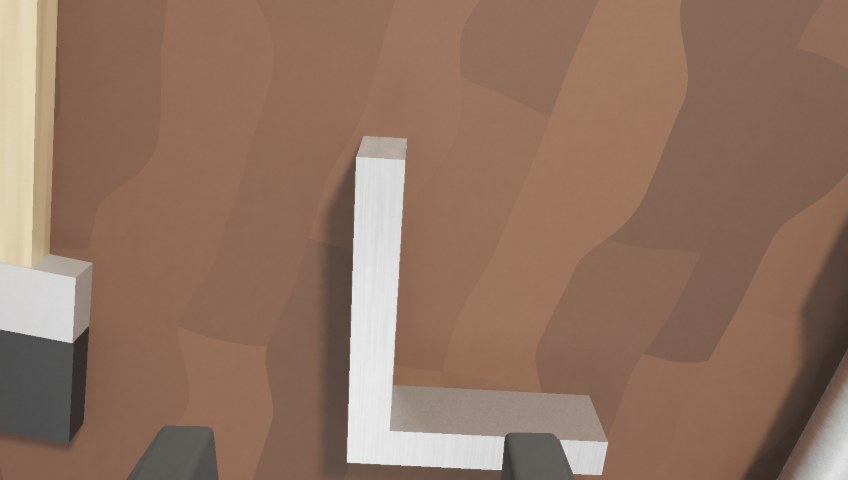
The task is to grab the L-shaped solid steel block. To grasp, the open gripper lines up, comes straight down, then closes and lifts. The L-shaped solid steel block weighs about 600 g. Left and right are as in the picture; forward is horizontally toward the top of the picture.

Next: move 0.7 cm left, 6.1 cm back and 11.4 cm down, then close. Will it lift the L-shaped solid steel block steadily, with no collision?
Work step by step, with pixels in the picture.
Open fingertips: (305, 390) and (441, 392)
Their height above the table: 1.2 cm
Way in: a finger hits the L-shaped solid steel block at (466, 434).
Answer: No
